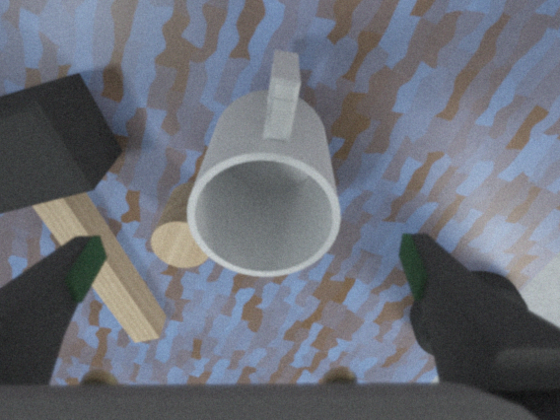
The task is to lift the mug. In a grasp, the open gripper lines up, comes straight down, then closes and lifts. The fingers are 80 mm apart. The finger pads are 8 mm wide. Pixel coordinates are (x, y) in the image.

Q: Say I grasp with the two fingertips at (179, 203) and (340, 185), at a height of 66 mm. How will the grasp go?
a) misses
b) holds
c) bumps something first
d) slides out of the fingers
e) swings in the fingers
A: b
